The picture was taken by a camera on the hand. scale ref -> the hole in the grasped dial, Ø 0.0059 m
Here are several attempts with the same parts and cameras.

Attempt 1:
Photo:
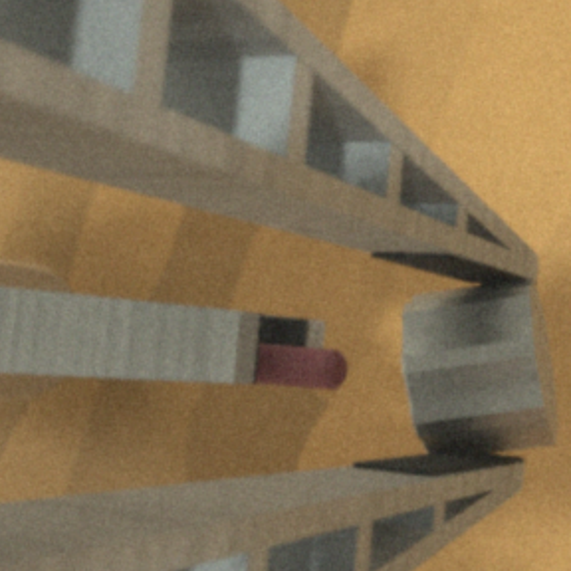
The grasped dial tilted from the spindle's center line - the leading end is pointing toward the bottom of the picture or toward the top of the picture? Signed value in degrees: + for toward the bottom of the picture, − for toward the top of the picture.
12
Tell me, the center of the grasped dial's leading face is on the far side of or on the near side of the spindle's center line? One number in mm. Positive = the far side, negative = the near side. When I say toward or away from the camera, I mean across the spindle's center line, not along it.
-0.1
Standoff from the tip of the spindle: 12.9 mm

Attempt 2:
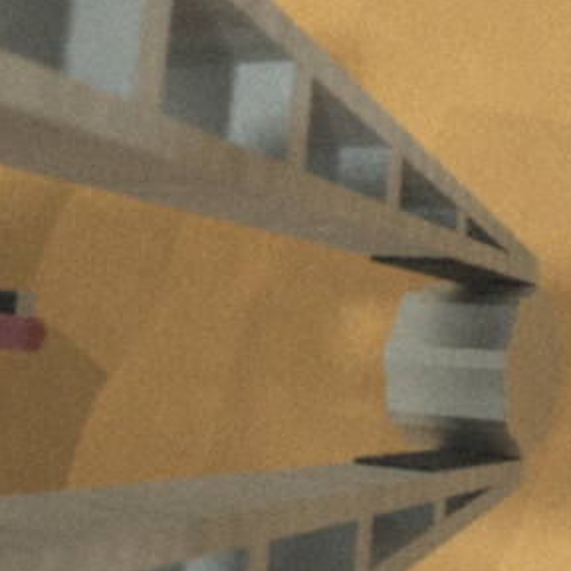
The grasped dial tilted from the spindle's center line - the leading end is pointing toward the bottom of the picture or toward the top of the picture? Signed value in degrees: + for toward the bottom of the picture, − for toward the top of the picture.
0
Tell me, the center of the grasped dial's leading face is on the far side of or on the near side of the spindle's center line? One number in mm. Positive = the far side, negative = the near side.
0.0
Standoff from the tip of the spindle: 67.7 mm

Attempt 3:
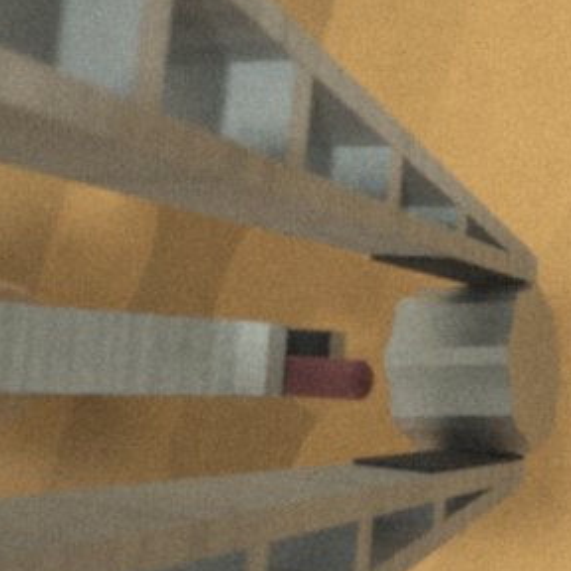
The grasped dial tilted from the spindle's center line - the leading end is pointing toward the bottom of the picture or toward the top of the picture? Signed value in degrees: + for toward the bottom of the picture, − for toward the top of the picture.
4
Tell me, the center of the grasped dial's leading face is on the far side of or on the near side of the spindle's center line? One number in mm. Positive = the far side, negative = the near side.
-1.2
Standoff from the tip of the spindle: 8.4 mm

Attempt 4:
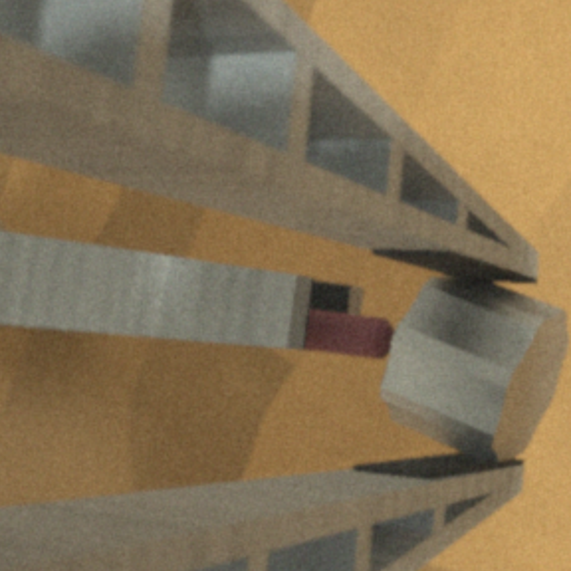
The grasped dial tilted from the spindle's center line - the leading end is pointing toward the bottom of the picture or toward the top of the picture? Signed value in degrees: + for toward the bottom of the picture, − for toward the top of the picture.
-14
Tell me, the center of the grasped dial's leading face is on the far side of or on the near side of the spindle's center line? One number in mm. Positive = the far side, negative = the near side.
0.0
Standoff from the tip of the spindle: 5.2 mm

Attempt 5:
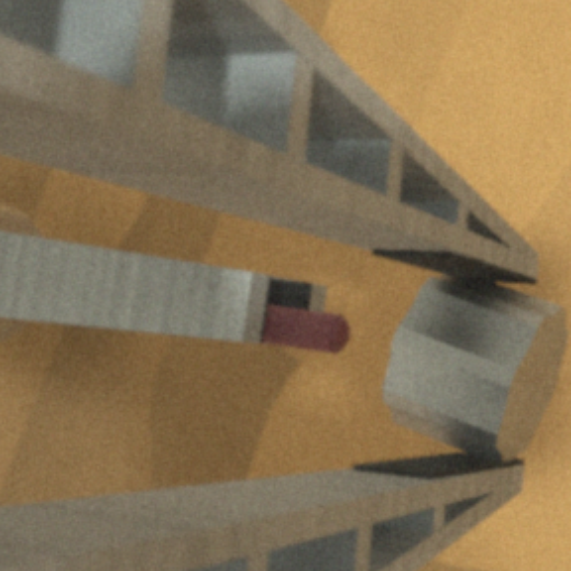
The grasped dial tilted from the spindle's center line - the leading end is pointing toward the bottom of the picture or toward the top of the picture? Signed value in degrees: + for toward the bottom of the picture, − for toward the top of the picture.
-12
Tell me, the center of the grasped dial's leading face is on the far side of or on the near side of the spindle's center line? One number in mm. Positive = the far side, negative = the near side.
-4.1
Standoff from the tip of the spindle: 14.6 mm

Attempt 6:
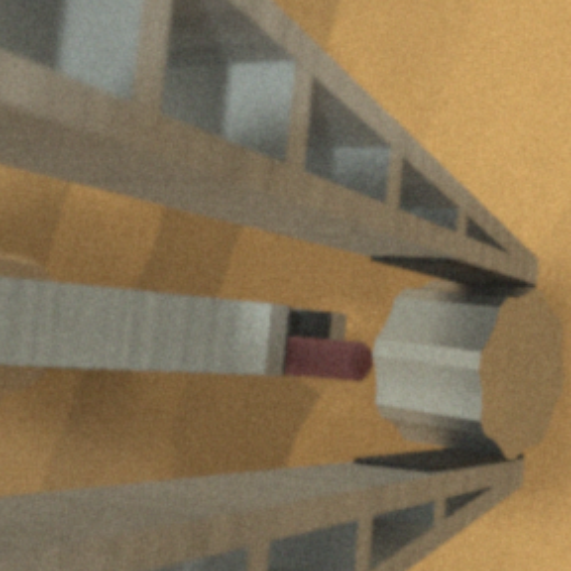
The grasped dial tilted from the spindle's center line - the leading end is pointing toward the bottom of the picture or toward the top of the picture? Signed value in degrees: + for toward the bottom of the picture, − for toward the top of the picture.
-3
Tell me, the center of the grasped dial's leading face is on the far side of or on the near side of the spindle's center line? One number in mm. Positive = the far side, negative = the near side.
-1.2
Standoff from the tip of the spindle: 9.1 mm

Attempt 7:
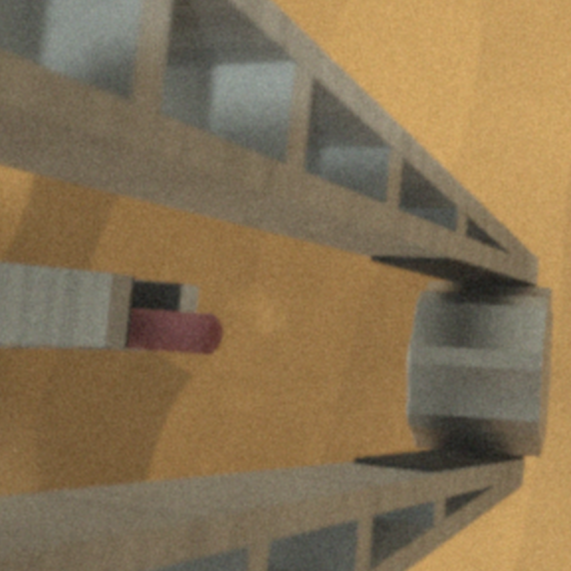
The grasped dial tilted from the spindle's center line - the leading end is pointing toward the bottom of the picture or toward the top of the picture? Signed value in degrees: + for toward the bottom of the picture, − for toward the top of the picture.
1
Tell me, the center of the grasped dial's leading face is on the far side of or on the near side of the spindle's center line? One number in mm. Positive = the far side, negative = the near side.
4.0
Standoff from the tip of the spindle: 29.0 mm

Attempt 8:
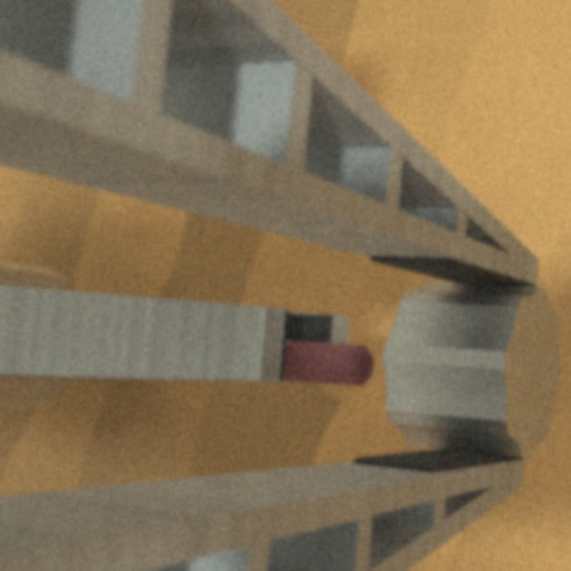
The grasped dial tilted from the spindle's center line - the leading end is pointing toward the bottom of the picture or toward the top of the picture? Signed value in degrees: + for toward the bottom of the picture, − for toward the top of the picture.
-1
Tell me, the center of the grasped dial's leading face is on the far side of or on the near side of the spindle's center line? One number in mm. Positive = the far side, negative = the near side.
1.4
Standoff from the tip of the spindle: 7.4 mm
